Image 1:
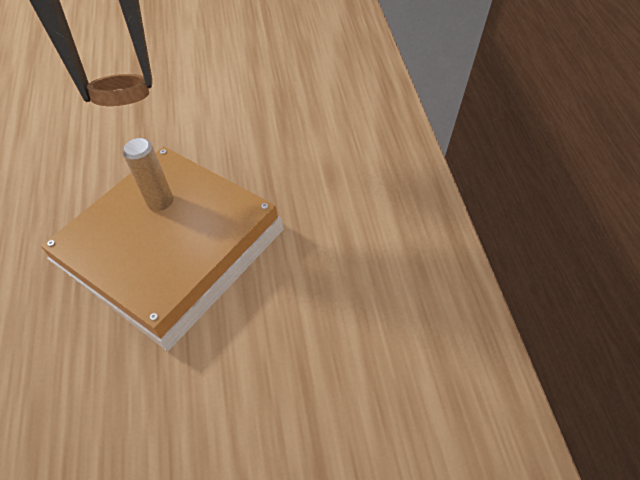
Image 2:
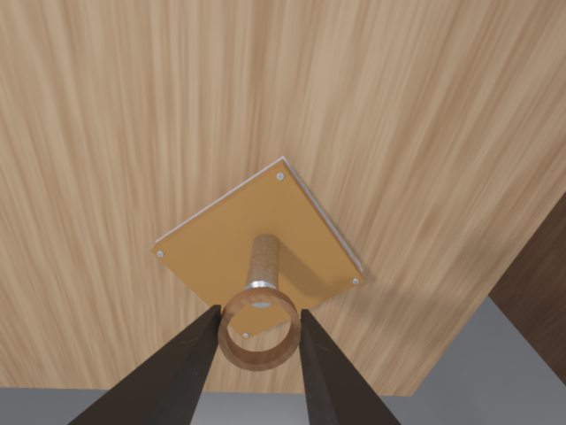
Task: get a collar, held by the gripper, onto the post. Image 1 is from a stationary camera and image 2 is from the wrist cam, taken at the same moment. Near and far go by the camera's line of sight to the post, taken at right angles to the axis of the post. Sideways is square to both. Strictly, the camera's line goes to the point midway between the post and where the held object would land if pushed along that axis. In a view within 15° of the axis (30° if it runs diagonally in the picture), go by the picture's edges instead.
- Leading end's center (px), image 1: [120, 96]
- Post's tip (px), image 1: [136, 146]
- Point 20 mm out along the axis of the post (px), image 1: [125, 122]
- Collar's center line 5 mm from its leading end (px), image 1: [118, 88]
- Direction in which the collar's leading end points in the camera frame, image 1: [0.03, 0.83, 0.56]
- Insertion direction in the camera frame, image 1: [0.07, 0.61, 0.79]
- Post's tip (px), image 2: [260, 297]
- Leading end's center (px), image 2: [259, 322]
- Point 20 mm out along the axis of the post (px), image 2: [257, 325]
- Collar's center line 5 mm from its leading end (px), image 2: [260, 329]
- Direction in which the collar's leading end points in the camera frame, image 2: [-0.14, -0.18, 0.97]
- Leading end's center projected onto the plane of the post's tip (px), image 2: [263, 278]
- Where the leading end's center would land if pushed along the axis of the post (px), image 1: [136, 133]
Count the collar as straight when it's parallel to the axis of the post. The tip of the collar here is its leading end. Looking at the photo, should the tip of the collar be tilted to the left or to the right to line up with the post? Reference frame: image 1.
To the right.
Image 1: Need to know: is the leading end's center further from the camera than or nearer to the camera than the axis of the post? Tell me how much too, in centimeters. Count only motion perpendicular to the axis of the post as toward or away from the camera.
Further, 1.28 cm
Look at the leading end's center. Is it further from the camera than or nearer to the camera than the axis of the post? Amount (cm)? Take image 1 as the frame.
Further, 1.28 cm
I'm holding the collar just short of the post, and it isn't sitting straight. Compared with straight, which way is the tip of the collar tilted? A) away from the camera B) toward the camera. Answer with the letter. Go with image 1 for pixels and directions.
B
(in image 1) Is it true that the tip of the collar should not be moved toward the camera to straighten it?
Yes
